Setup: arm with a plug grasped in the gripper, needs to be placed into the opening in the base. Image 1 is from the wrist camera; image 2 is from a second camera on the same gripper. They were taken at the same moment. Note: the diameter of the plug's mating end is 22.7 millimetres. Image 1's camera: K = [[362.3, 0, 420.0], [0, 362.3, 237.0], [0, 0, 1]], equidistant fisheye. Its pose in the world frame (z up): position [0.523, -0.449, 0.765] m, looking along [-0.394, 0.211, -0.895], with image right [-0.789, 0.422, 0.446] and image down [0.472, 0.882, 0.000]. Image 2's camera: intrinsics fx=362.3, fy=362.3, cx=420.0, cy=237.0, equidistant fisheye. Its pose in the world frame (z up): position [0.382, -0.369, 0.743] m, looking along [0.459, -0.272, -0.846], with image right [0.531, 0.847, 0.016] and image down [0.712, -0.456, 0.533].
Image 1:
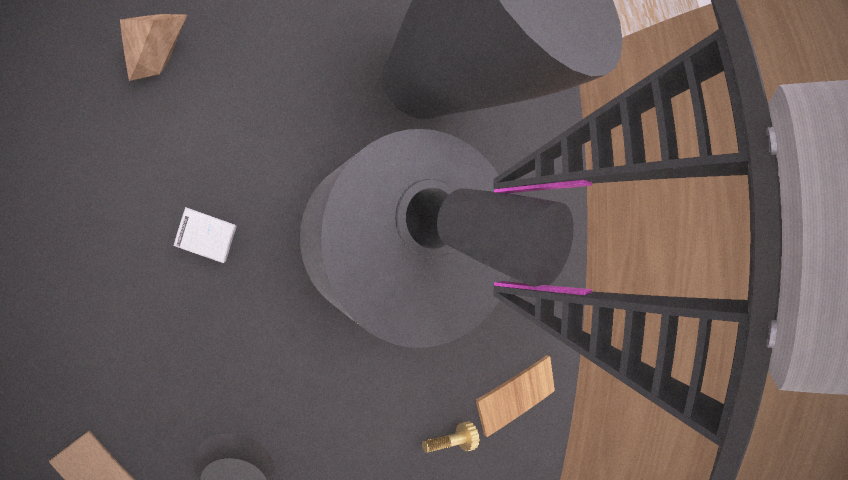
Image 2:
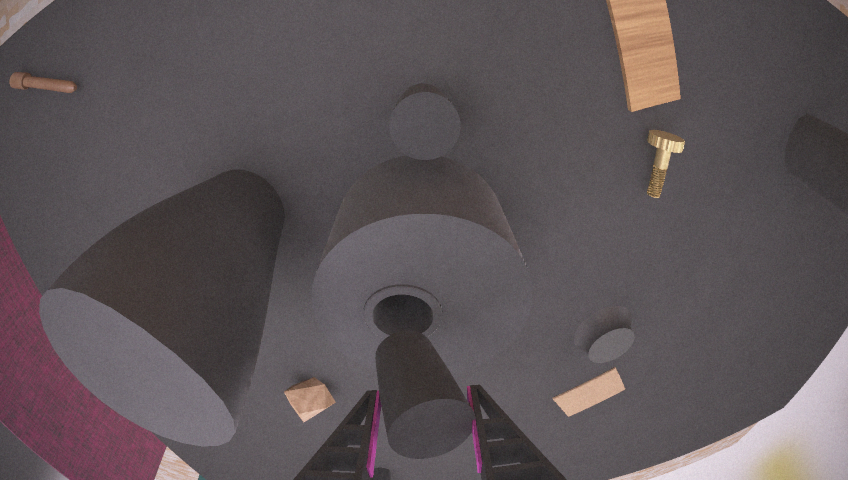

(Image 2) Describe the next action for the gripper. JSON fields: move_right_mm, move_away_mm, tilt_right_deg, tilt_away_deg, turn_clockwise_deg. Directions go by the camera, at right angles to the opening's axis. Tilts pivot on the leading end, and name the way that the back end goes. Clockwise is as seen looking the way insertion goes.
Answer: {"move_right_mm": -0.9, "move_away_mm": 0.0, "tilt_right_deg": -13, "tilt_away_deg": 15, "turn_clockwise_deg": 0}
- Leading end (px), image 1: [459, 218]
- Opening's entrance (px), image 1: [433, 218]
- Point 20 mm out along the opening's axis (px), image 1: [463, 215]
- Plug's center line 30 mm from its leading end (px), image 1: [534, 240]
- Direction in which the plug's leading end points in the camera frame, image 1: [-0.62, -0.24, 0.75]
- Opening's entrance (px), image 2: [402, 317]
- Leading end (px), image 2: [404, 355]
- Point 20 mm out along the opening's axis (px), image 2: [401, 358]
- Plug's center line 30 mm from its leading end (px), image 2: [427, 416]
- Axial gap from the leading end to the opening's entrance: 18.3 mm
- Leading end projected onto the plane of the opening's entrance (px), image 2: [405, 317]
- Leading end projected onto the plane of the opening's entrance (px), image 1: [433, 220]
